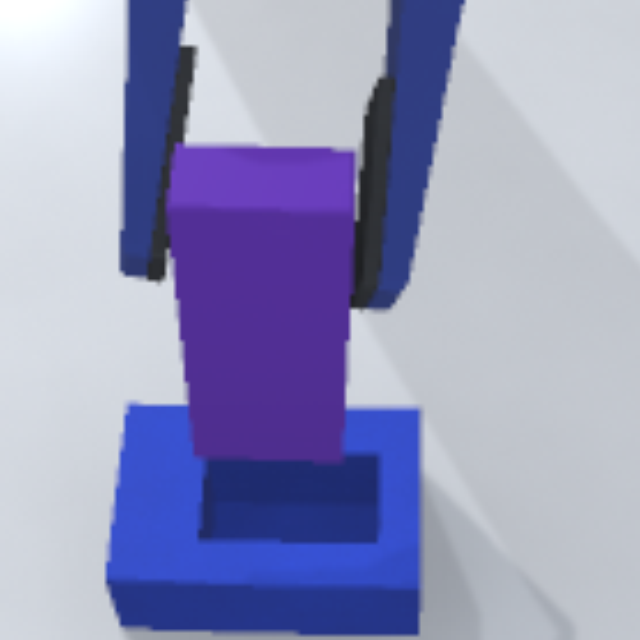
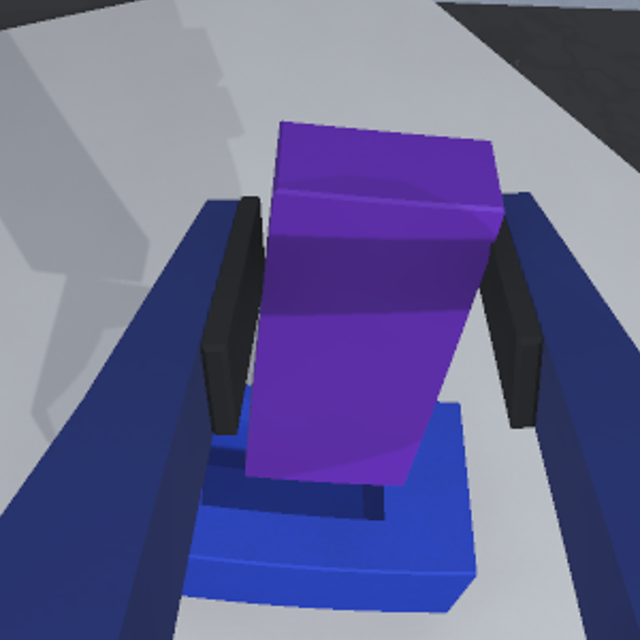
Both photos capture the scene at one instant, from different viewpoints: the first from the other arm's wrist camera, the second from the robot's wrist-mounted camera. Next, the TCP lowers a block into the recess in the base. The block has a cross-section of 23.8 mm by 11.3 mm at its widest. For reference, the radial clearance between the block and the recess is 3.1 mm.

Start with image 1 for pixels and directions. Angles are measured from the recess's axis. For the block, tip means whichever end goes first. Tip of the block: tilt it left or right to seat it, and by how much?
Right by 2°
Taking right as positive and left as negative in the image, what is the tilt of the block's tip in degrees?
-2°
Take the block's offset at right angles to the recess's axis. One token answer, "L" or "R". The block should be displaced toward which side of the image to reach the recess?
R
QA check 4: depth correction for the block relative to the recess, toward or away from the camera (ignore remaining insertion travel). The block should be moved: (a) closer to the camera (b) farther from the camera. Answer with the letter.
a
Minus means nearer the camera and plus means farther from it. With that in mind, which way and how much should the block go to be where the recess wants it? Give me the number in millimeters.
-4.4 mm
